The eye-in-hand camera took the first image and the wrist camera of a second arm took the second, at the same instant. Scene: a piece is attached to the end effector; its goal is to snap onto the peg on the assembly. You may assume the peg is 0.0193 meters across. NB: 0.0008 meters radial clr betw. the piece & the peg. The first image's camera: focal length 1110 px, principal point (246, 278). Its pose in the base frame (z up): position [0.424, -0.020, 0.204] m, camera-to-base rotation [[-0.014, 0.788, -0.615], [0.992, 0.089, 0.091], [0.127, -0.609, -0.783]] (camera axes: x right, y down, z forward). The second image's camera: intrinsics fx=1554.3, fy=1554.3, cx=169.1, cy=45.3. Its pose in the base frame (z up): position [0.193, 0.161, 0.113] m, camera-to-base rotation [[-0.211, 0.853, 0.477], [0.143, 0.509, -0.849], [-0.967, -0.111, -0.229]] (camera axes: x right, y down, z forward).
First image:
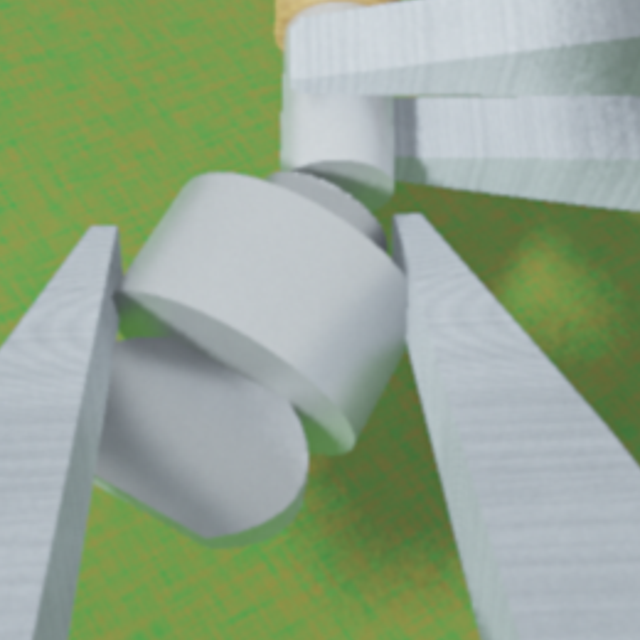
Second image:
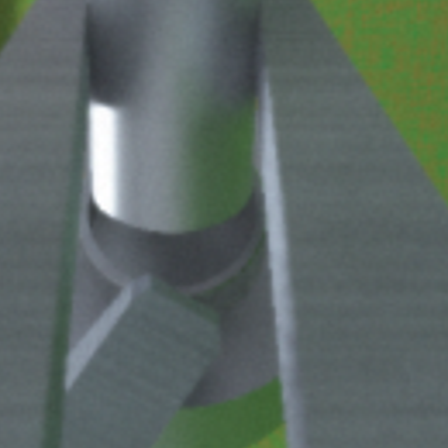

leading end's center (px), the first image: (324, 217)
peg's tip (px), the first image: (337, 189)
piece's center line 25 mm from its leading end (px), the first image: (250, 339)
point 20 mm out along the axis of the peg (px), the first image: (336, 297)
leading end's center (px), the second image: (172, 209)
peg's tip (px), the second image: (172, 182)
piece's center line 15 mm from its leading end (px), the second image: (173, 258)
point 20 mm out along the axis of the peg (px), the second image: (172, 310)
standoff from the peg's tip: 5.5 mm
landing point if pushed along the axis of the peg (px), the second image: (172, 172)
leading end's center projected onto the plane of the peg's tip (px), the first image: (324, 189)
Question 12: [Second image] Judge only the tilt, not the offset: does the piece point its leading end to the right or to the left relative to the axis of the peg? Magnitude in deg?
0°
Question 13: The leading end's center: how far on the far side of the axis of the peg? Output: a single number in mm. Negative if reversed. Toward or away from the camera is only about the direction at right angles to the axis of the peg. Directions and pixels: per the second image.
2.1
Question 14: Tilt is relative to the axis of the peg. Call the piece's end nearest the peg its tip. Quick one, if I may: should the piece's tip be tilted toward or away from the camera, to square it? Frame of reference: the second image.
Away
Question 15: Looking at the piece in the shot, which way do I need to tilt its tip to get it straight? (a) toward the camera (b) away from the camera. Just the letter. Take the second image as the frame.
b
